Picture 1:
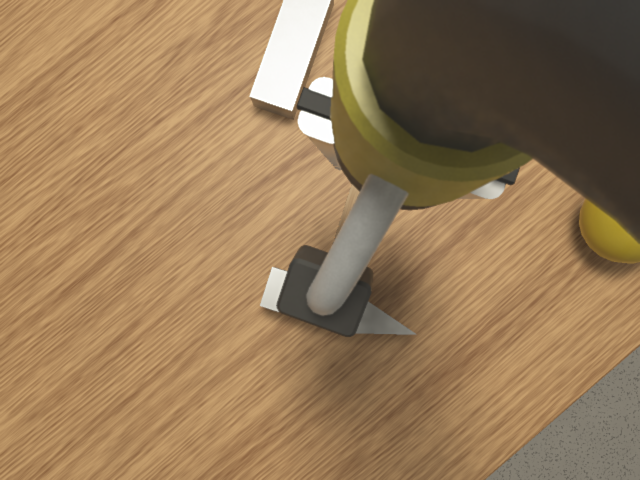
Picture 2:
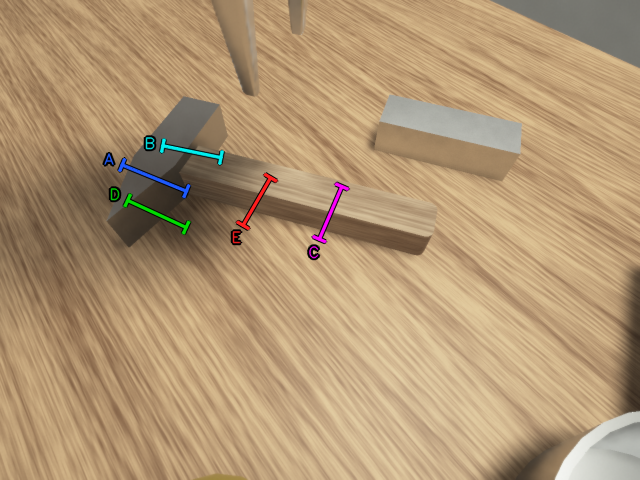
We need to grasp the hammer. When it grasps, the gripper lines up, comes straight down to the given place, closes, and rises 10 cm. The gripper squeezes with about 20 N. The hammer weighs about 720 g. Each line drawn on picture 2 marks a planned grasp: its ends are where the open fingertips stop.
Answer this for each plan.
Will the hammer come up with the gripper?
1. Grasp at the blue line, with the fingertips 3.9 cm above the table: No
